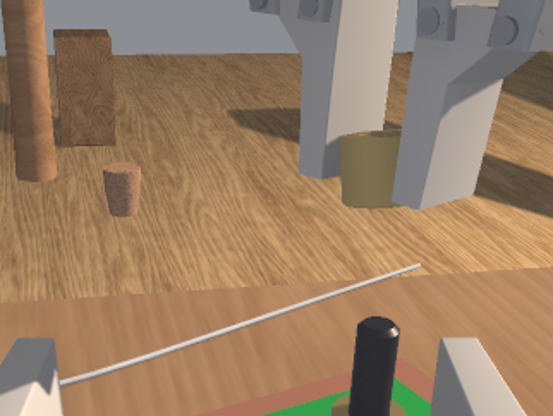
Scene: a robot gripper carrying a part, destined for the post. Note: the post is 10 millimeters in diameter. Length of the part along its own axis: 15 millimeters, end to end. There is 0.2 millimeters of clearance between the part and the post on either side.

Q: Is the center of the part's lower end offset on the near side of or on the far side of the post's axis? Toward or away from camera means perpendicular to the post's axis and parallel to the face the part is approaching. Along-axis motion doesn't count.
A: far side
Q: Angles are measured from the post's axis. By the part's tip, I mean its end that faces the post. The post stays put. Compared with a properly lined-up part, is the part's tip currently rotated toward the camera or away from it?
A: The tip is rotated 9° toward the camera.
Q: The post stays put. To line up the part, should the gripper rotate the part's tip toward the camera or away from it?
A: Rotate the tip 9° away from the camera.
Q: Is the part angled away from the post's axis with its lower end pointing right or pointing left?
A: right
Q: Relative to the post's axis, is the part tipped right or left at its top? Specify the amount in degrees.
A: left, 8°
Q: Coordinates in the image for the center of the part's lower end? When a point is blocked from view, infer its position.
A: [384, 201]
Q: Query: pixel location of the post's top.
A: [379, 323]
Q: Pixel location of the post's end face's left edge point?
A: [363, 321]
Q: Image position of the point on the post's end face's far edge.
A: [379, 316]
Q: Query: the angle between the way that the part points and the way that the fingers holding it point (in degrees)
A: 11°
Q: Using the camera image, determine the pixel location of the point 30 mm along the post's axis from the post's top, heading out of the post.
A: [393, 199]
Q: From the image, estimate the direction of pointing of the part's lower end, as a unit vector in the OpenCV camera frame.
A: [0.08, 0.95, 0.30]
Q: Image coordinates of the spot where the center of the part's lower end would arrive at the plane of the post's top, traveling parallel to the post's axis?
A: [370, 319]
